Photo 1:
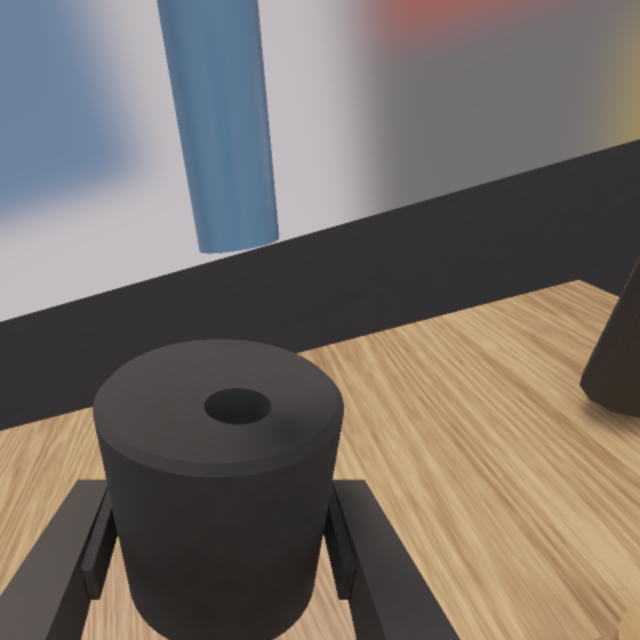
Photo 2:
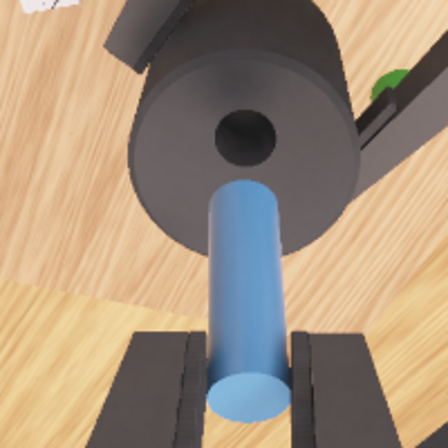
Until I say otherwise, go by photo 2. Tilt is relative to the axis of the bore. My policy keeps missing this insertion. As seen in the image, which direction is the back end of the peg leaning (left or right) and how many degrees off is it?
Right, 2.5 degrees
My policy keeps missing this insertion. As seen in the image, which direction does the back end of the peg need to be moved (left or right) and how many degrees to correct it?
Left, 2.5 degrees
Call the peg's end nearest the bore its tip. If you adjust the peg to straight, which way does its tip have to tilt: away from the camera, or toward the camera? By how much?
Away from the camera, 11.5 degrees
